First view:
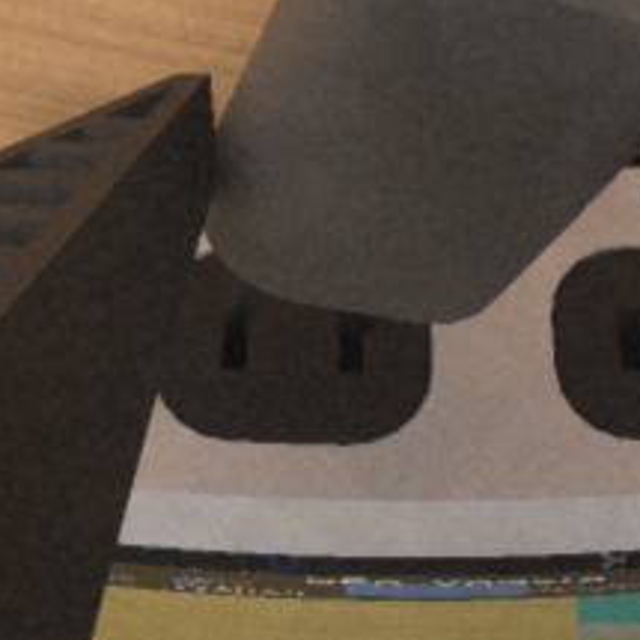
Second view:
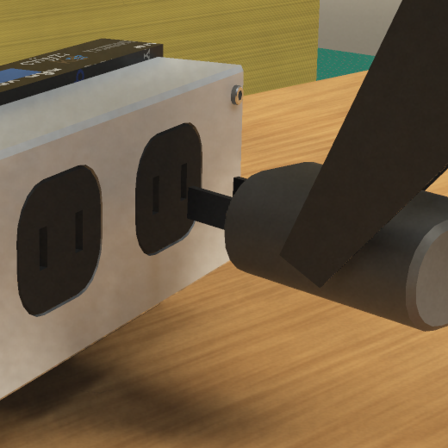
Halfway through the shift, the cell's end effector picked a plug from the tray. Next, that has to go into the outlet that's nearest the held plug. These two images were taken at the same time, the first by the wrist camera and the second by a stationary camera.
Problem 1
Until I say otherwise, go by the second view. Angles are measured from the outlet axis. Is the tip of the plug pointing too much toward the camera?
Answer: No
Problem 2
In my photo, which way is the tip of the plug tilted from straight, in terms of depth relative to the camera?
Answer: Away from the camera
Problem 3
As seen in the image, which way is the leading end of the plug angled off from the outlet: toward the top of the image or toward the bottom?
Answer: top
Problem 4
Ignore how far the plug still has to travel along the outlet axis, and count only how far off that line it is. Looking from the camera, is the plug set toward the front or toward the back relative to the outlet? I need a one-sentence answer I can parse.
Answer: It is set toward the front.
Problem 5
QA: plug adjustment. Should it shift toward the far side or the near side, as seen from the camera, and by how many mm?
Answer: Far side, 0.8 mm
